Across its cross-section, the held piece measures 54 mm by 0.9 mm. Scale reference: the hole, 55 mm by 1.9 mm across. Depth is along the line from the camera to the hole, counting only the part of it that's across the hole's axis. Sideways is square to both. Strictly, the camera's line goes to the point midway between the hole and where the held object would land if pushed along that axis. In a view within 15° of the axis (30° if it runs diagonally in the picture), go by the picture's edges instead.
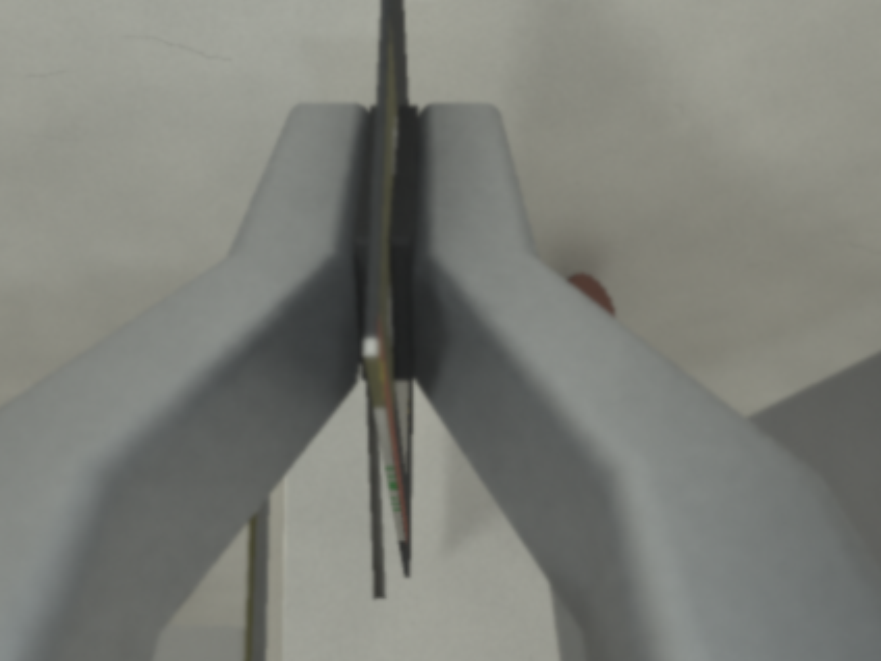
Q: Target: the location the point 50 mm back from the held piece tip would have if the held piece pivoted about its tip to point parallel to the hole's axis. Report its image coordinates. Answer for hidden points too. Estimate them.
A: (487, 237)

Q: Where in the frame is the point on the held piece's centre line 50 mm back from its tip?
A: (399, 254)

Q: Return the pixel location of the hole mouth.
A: (372, 423)

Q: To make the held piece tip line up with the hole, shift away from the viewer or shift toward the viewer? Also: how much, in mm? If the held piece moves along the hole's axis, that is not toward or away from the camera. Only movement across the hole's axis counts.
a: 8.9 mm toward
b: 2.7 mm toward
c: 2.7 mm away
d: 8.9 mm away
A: b

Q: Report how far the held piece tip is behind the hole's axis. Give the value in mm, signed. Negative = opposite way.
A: 2.7

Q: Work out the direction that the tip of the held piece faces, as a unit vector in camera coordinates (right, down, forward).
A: [0.00, 0.53, 0.85]

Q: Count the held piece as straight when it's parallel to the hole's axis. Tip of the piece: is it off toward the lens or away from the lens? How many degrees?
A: Away from the lens, 8°

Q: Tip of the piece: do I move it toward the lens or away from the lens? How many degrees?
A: Toward the lens, 8°

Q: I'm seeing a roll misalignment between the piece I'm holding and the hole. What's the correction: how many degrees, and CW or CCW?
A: 4° CCW

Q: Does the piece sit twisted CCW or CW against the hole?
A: It sits twisted 4° CW.

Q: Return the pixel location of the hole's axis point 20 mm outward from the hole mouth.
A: (393, 374)

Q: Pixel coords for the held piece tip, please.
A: (410, 400)

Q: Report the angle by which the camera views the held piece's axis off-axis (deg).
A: 19°

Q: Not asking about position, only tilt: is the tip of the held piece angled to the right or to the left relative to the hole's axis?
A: Right

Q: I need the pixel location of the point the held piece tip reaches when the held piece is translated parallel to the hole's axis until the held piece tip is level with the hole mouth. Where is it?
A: (401, 420)
